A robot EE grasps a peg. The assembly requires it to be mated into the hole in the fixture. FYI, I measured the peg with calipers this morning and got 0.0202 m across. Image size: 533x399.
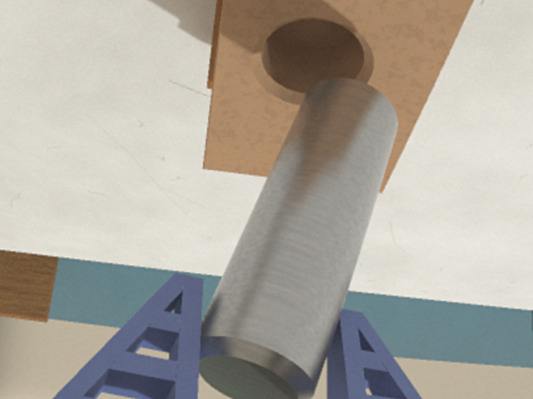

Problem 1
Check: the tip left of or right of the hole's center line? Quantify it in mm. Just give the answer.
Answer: Right, 8.0 mm

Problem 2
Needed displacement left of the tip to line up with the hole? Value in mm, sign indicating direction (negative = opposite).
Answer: 8.0

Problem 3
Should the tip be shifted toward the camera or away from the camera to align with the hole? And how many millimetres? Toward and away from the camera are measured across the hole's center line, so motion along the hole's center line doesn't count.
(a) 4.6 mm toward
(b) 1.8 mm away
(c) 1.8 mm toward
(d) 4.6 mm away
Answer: a

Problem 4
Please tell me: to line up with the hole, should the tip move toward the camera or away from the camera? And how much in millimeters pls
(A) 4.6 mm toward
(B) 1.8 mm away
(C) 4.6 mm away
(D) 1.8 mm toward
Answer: A

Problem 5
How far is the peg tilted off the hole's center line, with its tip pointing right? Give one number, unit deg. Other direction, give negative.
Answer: 15

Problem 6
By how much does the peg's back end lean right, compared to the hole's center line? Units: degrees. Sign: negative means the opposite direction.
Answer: -15

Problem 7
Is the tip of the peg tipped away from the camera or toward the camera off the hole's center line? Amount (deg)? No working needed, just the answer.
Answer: Away, 6°

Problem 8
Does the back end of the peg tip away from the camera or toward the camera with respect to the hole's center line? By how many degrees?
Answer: Toward, 6°

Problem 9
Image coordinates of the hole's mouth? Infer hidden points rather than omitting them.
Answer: [312, 64]

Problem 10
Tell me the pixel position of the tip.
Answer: [351, 111]

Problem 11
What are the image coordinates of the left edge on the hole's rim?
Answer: [261, 65]

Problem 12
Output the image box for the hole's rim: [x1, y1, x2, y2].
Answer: [260, 24, 364, 100]

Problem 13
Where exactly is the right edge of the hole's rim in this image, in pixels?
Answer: [364, 64]

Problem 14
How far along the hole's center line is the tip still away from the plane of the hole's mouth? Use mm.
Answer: 9.5 mm

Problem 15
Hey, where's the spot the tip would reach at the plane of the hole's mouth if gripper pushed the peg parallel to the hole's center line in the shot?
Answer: [350, 79]

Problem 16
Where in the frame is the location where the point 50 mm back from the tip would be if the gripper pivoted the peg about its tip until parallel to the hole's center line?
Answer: [356, 334]
